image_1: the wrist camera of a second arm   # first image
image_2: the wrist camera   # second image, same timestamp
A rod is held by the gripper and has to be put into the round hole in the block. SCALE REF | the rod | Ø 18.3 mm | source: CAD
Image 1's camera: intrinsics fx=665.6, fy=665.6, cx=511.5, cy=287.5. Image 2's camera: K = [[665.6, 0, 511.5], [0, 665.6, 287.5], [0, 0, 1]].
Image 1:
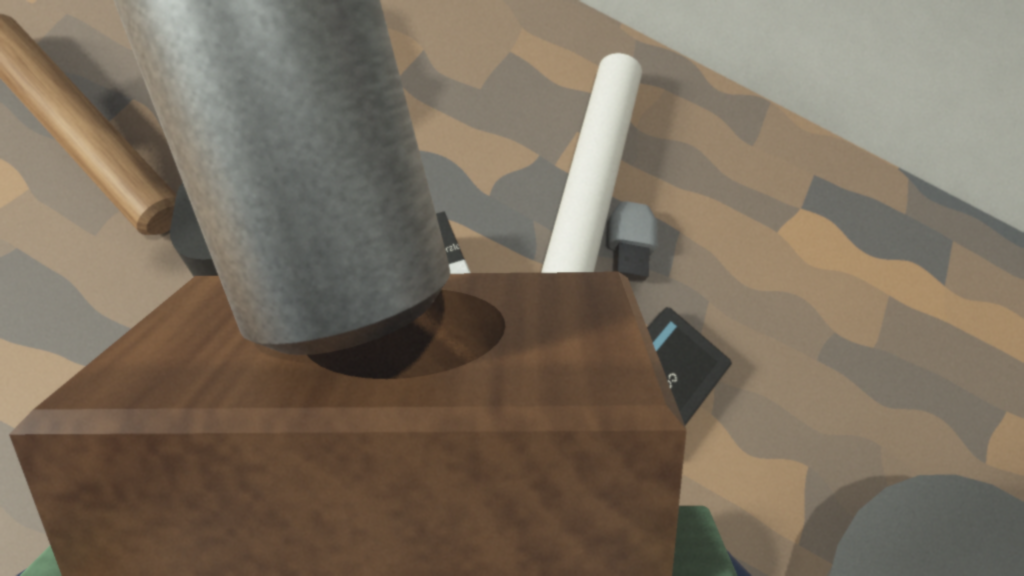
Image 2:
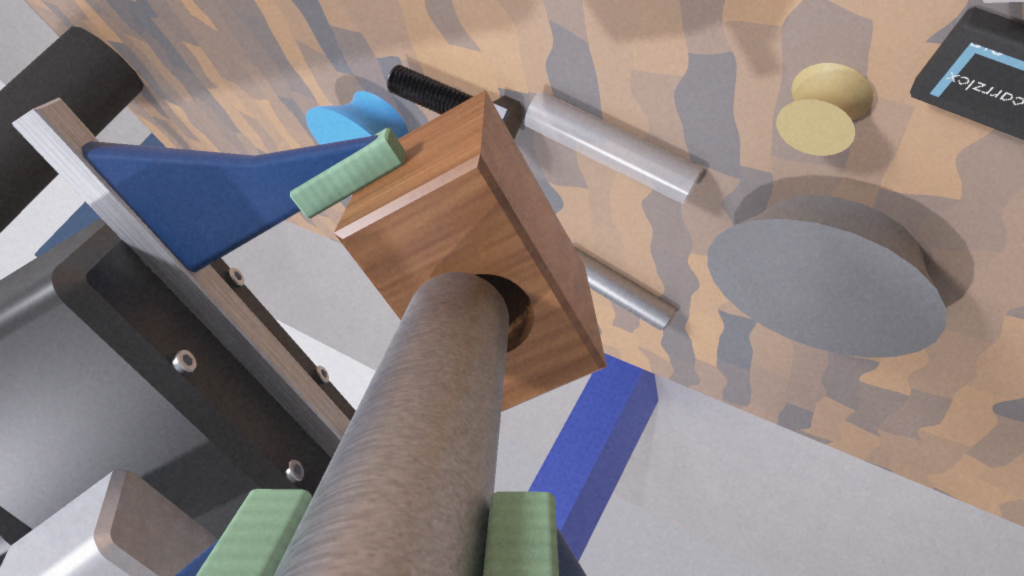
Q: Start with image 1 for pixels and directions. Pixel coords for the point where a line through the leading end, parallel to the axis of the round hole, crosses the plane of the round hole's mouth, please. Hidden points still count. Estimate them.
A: [357, 343]
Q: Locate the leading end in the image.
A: [354, 317]
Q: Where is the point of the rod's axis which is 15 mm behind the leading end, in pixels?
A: [301, 148]
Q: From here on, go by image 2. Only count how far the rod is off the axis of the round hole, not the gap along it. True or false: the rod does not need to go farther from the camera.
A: False
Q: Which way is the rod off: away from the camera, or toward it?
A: toward
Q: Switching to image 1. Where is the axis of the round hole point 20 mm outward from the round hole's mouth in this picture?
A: [386, 108]
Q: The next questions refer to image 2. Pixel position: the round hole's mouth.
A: [484, 317]
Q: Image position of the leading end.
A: [459, 316]
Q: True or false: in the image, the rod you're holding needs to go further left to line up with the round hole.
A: False
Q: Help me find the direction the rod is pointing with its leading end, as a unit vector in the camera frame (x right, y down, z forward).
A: [0.03, -0.33, 0.94]
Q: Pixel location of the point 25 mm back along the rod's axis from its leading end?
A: [441, 379]
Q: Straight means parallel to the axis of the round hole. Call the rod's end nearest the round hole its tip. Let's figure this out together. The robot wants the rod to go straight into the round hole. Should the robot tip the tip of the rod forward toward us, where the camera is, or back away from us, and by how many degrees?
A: Forward toward us, 11 degrees.
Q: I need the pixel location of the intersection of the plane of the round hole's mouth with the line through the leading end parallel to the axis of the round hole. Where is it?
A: [460, 308]
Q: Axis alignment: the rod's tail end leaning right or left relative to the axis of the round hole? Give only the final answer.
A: Left
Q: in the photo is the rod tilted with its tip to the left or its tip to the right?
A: right
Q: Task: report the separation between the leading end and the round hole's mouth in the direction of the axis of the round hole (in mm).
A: 3 mm
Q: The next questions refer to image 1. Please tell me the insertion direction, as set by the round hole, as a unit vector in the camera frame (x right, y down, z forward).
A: [0.02, 0.92, 0.39]
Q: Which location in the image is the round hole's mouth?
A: [405, 327]
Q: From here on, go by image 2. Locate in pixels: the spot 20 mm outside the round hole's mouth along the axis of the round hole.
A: [481, 385]
